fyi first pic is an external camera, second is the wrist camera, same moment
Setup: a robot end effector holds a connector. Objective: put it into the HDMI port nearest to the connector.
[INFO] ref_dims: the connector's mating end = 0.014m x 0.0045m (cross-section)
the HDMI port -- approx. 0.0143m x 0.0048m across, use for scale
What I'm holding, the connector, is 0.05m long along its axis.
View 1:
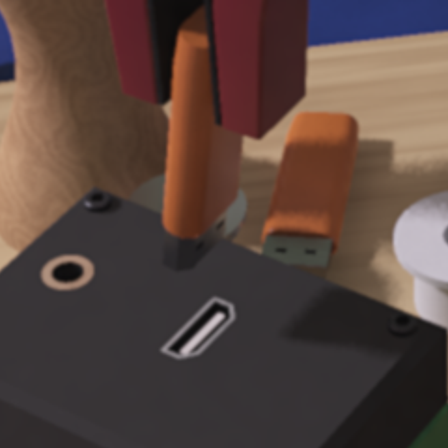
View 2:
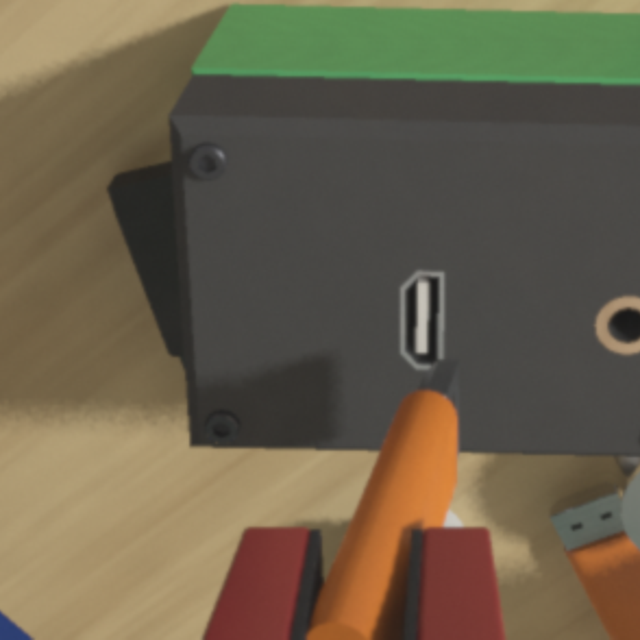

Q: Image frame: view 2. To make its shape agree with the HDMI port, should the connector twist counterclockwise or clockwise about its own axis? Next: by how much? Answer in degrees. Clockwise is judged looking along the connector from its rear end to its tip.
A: 1° clockwise

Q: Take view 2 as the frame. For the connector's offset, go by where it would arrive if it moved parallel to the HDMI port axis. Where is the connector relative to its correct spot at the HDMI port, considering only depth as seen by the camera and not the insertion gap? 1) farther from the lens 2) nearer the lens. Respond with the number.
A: 1

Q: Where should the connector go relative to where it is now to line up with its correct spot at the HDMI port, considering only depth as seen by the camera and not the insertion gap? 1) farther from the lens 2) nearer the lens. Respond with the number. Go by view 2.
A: 2

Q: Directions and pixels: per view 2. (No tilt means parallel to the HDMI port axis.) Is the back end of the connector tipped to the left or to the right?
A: left

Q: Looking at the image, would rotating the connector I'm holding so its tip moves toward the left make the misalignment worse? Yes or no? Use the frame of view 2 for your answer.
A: No

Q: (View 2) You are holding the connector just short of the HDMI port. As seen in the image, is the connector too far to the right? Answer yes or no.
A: Yes

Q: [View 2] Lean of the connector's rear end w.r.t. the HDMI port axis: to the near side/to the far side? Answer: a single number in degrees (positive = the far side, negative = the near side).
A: 0
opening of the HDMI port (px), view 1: [202, 329]
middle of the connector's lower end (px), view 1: [197, 247]
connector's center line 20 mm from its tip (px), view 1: [204, 161]
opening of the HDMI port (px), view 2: [422, 320]
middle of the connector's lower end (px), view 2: [443, 404]
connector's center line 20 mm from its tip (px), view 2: [409, 496]
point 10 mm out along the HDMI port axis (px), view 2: [418, 358]
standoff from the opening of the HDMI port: 13.2 mm
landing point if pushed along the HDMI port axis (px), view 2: [445, 352]
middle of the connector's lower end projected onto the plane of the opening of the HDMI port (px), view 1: [203, 306]

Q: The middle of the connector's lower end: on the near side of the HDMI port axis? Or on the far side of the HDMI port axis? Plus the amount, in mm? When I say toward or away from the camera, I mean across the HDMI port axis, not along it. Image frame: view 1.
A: 6.0 mm to the far side

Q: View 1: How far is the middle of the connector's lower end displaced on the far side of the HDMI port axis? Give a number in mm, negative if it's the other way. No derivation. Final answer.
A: 6.0
